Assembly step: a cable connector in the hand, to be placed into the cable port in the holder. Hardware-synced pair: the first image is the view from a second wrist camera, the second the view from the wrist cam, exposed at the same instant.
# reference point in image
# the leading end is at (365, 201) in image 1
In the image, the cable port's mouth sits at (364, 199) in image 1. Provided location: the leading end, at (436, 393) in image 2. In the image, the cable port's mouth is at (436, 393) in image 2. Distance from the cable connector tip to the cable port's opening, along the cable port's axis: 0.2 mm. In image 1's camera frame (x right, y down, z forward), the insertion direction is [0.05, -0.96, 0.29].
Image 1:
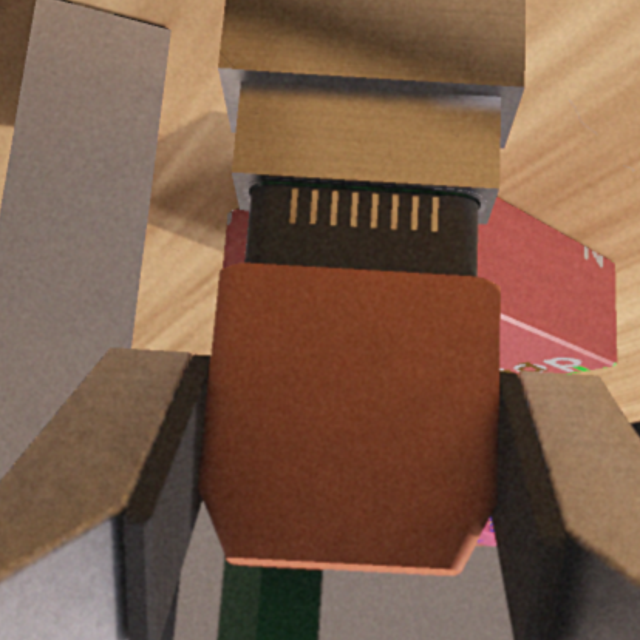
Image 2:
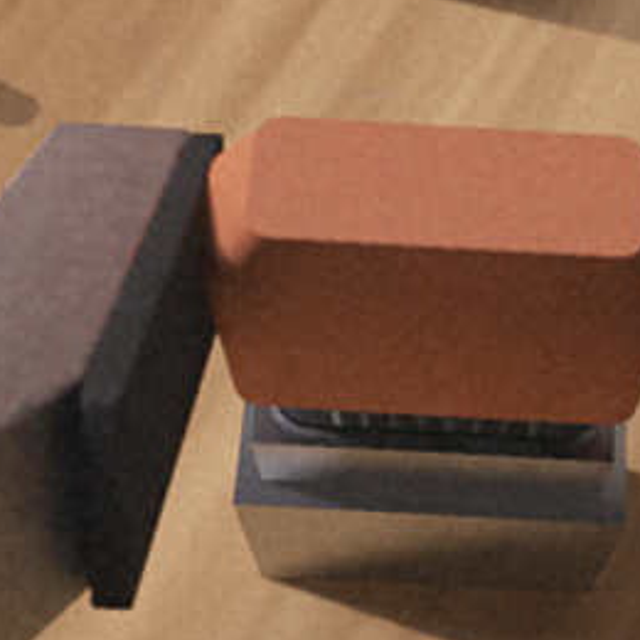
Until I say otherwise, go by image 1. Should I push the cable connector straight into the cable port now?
Yes. It's lined up and straight, so guide it straight in.
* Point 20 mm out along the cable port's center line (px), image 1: (353, 395)
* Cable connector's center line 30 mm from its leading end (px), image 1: (347, 504)
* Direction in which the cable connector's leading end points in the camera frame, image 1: [0.05, -0.96, 0.29]
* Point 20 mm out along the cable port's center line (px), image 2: (442, 293)
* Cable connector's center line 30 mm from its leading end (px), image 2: (445, 227)
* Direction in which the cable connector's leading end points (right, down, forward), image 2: [-0.04, 0.45, 0.89]
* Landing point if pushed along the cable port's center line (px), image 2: (436, 393)
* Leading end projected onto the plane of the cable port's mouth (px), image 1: (365, 199)
